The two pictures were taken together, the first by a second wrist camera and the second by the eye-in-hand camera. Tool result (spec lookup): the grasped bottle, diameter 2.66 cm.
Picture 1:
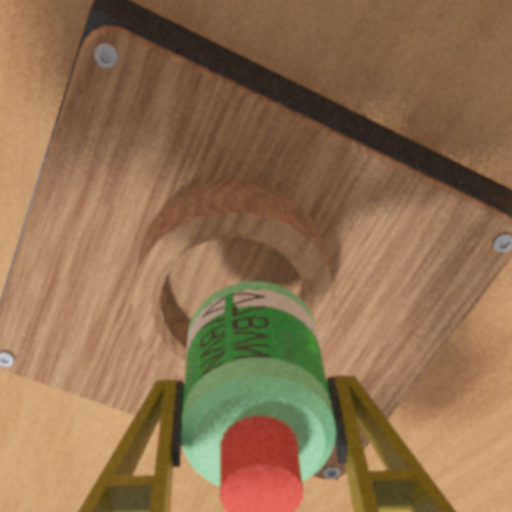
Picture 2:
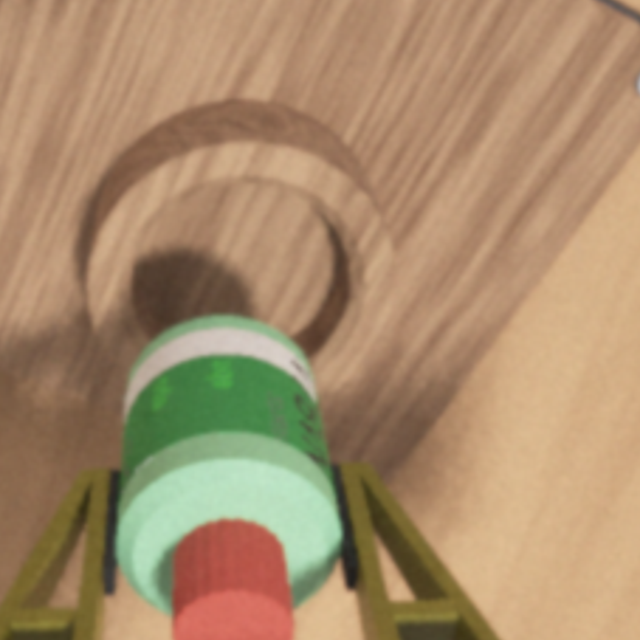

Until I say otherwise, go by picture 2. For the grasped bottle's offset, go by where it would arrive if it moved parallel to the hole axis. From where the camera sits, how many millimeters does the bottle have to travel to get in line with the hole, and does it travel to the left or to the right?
4.2 mm, to the right
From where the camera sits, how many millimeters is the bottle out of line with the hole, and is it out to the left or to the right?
4.2 mm, to the left
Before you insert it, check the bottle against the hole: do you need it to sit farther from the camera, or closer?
Closer
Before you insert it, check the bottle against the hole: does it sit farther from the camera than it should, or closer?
Farther
